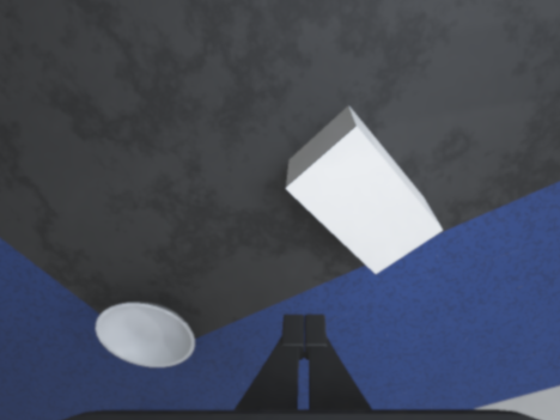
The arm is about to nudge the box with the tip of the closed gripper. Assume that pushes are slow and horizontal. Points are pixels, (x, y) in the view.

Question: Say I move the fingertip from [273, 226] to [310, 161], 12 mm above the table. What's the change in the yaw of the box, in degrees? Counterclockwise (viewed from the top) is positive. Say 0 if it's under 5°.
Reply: -28
